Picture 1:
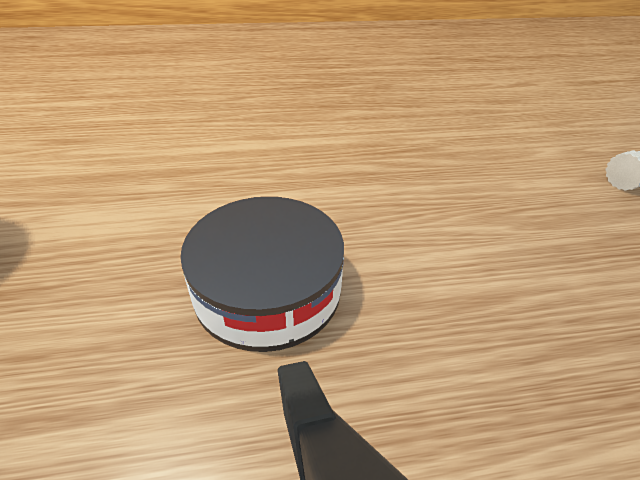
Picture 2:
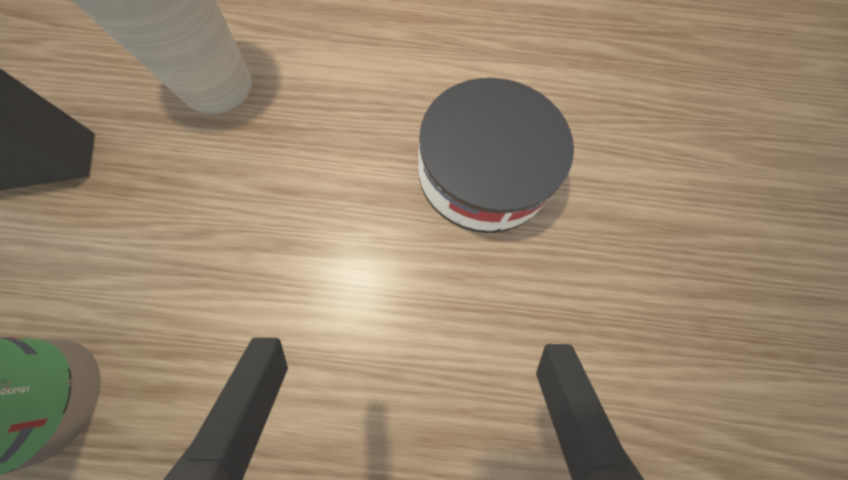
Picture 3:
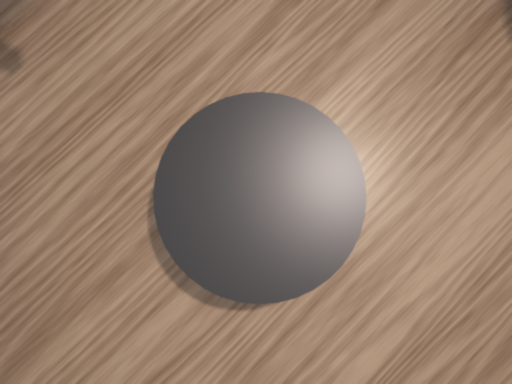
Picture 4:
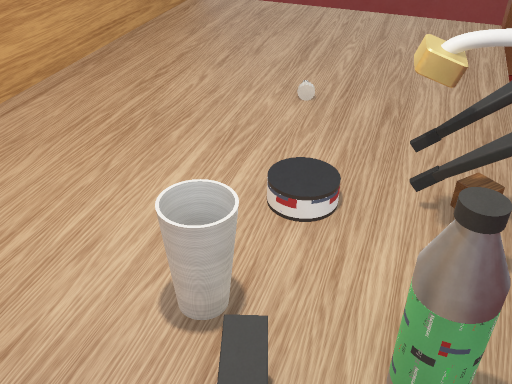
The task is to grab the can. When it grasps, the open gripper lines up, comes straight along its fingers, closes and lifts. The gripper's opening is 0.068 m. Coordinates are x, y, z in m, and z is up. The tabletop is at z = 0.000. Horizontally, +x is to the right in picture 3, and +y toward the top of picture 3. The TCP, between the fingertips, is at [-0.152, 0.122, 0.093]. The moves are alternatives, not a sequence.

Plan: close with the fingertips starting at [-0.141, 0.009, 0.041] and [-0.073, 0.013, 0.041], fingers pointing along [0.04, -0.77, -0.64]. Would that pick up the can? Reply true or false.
false

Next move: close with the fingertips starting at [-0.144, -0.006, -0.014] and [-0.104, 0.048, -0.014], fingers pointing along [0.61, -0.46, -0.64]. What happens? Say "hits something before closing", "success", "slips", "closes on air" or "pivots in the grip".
hits something before closing

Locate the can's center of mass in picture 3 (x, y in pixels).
[259, 199]

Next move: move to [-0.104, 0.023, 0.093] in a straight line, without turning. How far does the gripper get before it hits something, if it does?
All the way
